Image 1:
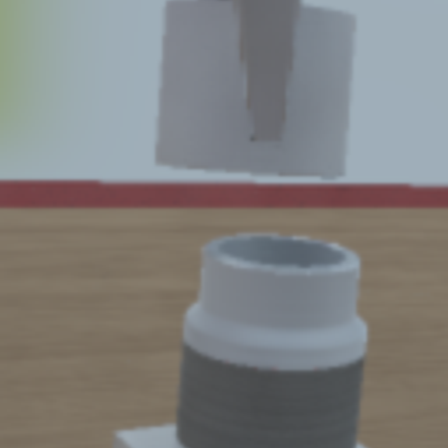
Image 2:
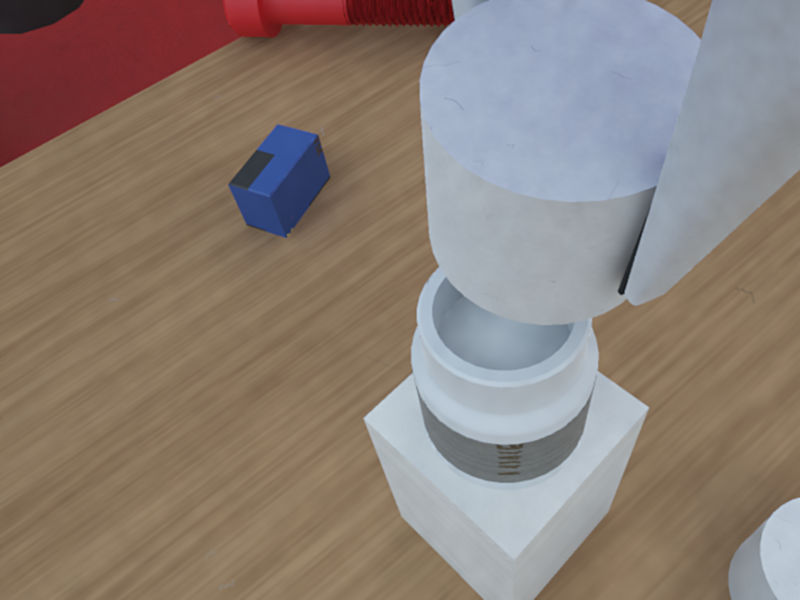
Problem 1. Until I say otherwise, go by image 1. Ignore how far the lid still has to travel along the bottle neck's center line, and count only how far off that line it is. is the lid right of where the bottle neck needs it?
no
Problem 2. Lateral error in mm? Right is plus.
-6.5 mm
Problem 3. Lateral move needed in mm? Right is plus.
6.5 mm
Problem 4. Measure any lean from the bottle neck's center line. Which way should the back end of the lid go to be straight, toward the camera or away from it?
Toward the camera, by 7°.
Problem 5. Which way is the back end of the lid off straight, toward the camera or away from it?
Away from the camera, by 7°.
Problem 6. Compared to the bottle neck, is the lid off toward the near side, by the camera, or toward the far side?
Toward the near side, 2.5 mm.
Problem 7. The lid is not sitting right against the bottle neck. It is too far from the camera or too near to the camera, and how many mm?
Too near to the camera, by 2.5 mm.
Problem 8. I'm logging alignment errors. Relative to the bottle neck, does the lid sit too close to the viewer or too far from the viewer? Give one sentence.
It sits too close to the viewer.
